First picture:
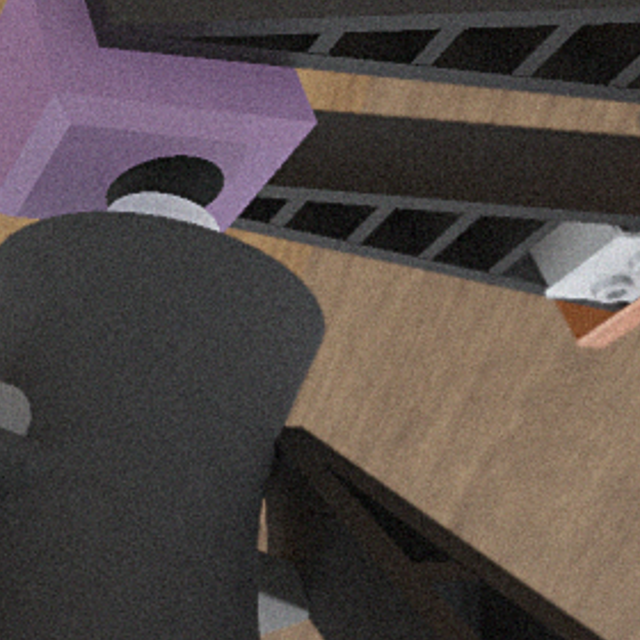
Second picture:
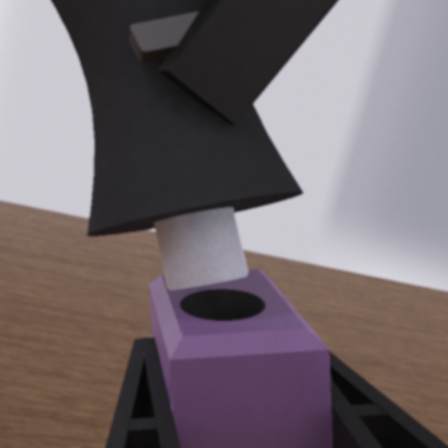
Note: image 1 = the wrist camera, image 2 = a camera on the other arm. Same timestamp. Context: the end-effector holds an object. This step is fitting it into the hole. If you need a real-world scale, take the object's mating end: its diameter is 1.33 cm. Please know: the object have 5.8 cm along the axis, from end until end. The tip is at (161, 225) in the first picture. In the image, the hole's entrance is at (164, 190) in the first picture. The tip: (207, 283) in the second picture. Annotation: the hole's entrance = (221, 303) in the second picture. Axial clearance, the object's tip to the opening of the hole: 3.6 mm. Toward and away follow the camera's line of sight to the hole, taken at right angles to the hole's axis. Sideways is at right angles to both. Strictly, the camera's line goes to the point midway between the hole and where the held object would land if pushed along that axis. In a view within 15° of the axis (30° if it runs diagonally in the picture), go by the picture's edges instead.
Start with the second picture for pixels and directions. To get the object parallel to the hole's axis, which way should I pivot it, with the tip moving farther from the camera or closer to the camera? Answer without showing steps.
farther

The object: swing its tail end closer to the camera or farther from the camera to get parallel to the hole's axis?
closer

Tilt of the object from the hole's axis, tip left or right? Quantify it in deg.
right, 10 degrees
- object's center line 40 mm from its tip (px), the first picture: (106, 563)
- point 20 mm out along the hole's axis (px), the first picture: (208, 343)
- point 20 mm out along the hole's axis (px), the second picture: (215, 183)
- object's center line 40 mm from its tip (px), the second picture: (157, 54)
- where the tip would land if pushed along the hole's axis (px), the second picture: (209, 304)
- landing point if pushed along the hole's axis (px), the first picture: (154, 200)
